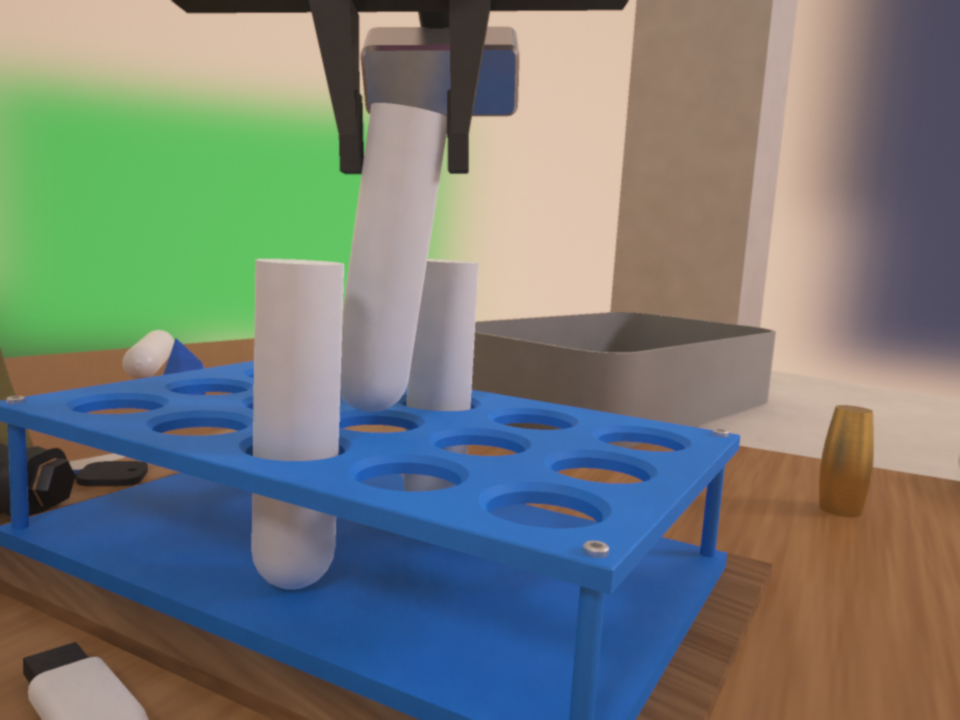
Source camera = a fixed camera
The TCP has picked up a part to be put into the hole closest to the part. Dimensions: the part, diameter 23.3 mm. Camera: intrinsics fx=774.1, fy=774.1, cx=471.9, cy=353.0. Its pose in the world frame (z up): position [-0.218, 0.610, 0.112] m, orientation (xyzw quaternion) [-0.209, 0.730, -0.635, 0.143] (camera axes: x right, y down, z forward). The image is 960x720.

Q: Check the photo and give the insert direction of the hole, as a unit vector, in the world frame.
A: [0.00, 0.00, -1.00]
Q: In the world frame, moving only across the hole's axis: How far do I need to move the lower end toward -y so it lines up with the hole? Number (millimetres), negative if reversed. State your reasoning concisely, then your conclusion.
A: Move to the right ≈ 3.4 mm, along [-0.81, -0.59, 0.00]
Move away from the viewer ≈ 3.0 mm, along [0.59, -0.81, 0.00]
y: 3.4 × -0.59 + 3.0 × -0.81 = -4.4 mm
So: 4.4
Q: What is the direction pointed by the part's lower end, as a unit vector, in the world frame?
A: [0.10, 0.05, -0.99]
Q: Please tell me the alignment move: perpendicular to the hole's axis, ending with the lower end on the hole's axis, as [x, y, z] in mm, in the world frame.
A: [-1.0, -4.4, 0.0]
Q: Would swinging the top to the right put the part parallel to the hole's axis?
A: no
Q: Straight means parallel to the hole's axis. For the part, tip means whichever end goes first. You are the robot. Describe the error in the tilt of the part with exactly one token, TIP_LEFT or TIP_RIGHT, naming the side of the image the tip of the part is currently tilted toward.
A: TIP_LEFT
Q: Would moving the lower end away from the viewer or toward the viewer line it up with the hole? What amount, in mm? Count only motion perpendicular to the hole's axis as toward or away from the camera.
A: 3.0 mm away
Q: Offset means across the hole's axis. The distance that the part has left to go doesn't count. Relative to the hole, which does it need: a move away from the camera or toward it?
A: away
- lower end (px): (366, 410)
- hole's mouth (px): (376, 420)
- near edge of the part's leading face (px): (366, 412)
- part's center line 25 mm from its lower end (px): (377, 333)
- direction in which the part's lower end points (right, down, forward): [-0.16, 0.97, 0.16]
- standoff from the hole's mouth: 3.9 mm
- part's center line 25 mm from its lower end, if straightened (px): (369, 332)
